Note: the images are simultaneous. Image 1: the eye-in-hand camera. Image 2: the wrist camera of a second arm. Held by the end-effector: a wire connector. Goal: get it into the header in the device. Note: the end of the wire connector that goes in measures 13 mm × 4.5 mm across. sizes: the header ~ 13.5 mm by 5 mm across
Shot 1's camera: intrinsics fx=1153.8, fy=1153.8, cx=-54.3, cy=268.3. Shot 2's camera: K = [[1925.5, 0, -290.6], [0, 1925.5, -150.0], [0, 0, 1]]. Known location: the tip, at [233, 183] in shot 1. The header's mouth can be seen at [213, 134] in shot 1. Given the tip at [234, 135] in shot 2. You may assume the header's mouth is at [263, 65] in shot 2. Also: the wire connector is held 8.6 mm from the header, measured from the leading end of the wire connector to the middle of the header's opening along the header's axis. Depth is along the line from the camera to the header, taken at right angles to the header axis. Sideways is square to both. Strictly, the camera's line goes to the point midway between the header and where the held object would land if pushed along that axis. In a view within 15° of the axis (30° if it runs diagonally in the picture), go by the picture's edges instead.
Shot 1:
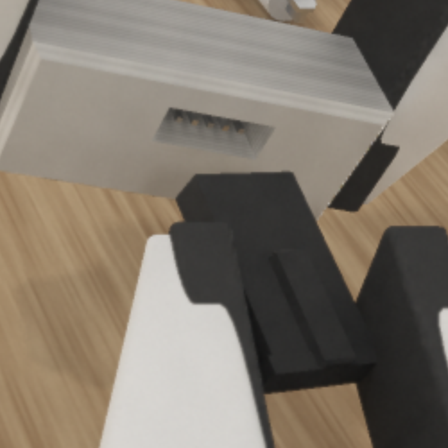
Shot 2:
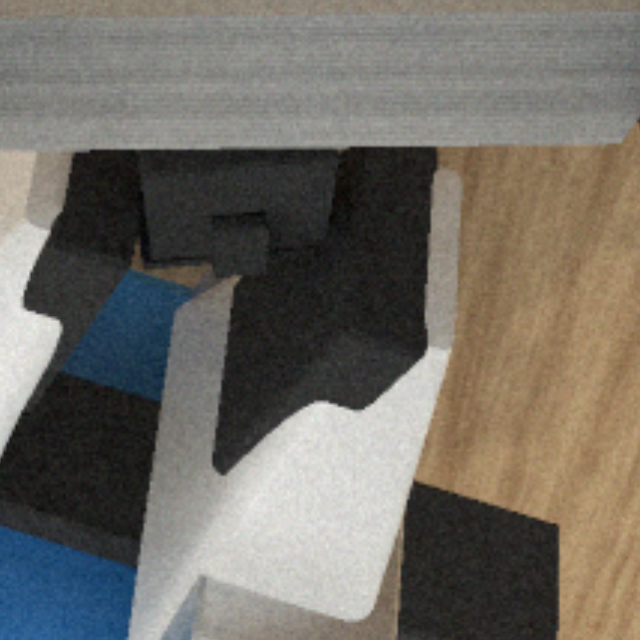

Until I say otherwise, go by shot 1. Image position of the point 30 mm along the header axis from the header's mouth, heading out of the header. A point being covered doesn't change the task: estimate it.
[290, 333]
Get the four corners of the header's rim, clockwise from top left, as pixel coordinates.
[169, 107], [275, 127], [255, 159], [151, 141]
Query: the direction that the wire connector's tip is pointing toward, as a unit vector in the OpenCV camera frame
[-0.25, -0.85, 0.46]
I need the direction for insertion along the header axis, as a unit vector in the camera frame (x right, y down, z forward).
[-0.09, -0.72, 0.68]
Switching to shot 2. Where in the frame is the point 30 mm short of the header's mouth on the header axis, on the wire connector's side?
[175, 276]
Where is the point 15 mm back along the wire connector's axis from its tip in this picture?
[233, 198]
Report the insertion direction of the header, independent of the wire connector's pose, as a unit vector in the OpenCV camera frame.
[0.00, -0.62, -0.78]
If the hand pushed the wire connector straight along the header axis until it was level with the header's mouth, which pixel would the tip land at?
[262, 68]
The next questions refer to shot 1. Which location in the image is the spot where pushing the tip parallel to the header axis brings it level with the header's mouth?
[213, 132]
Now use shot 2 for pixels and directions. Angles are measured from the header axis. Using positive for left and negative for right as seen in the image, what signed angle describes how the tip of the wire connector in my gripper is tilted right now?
6°
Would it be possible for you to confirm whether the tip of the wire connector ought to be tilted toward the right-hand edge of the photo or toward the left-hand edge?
It ought to be tilted toward the right-hand edge.
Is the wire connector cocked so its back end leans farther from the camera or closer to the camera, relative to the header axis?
Farther
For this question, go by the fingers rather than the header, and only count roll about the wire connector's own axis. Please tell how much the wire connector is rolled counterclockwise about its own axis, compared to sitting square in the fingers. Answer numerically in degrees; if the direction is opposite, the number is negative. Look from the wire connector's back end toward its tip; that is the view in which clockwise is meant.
-19
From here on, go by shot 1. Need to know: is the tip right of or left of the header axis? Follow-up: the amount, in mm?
0.1 mm right
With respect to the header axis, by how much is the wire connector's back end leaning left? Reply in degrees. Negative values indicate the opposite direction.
-3
